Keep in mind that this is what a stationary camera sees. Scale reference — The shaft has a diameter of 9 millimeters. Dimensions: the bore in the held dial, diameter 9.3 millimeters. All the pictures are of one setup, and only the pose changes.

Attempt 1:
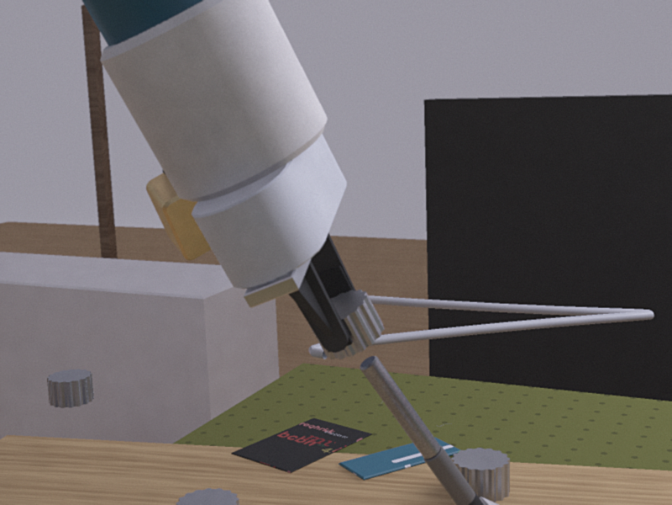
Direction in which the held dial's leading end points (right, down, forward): [0.45, 0.84, 0.32]

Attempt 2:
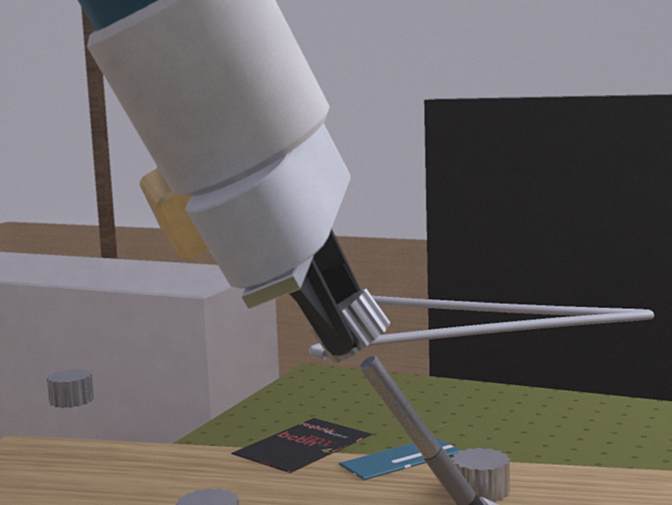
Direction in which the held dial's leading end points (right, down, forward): [0.58, 0.81, 0.07]

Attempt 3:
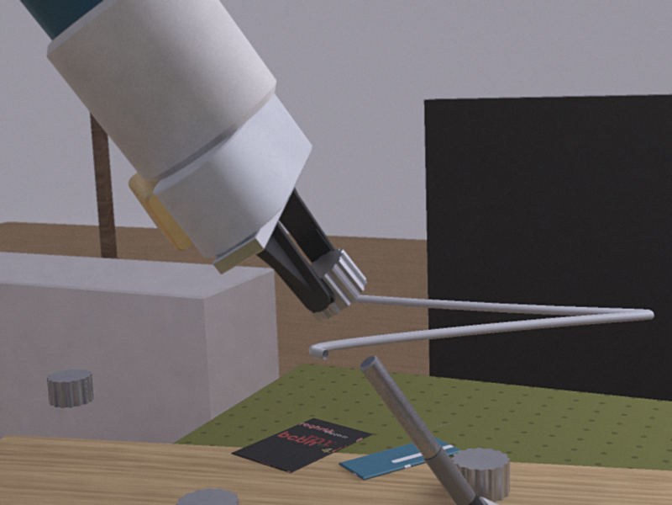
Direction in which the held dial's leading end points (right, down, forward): [0.60, 0.75, 0.27]

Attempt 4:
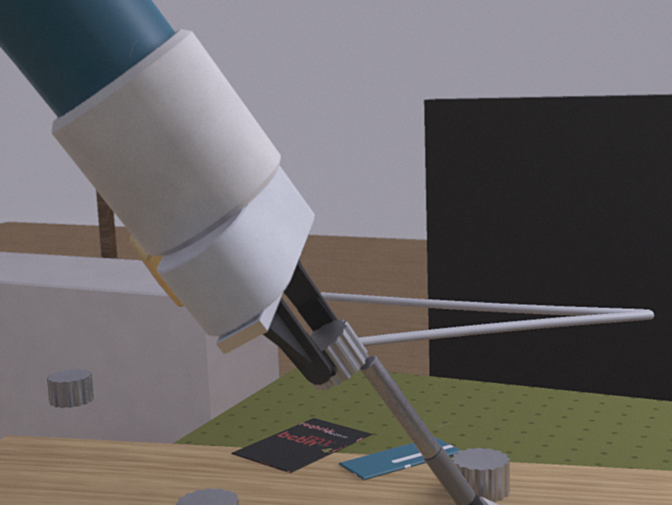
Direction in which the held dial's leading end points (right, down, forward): [0.54, 0.80, 0.27]

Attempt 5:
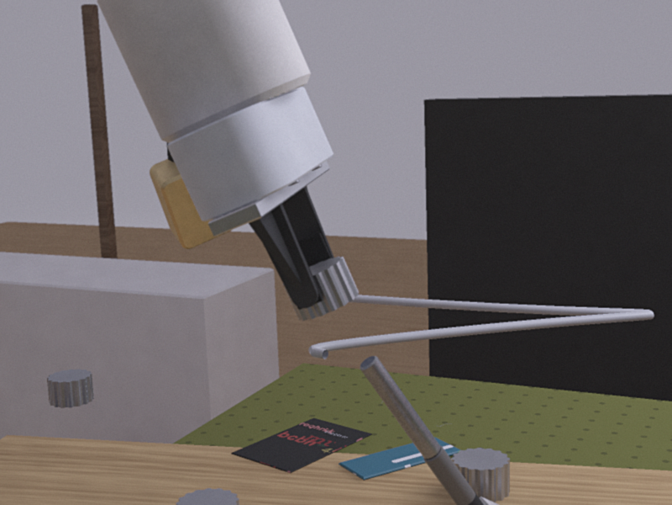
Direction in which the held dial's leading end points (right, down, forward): [0.40, 0.90, 0.14]

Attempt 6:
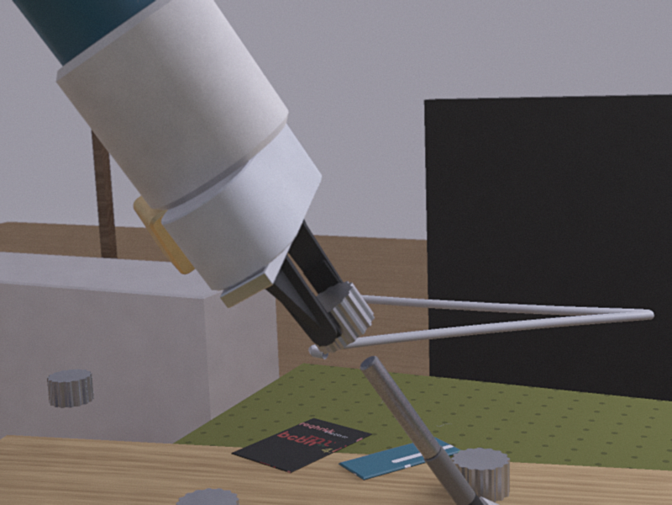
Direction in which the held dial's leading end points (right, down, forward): [0.55, 0.79, 0.28]

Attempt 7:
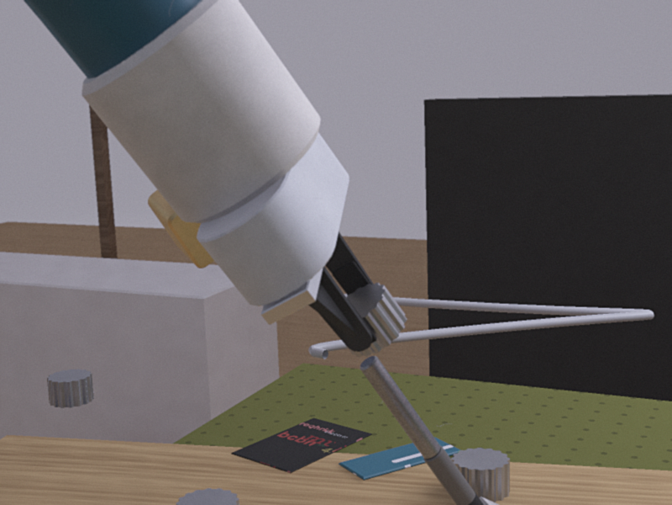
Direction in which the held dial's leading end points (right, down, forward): [0.56, 0.75, 0.36]

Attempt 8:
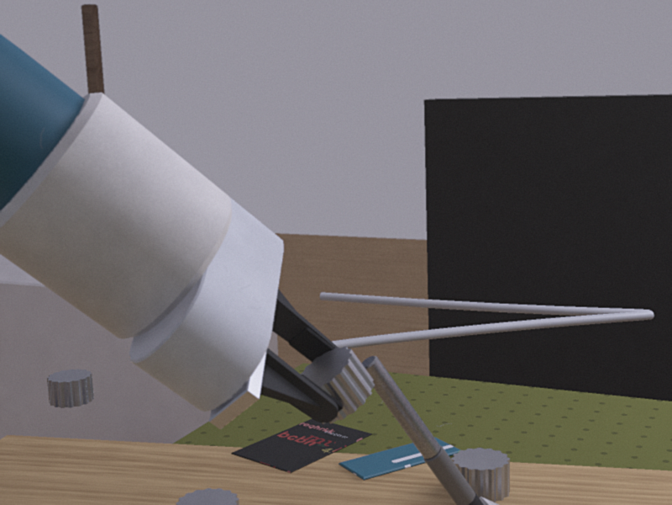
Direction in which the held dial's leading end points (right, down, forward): [0.55, 0.78, 0.32]
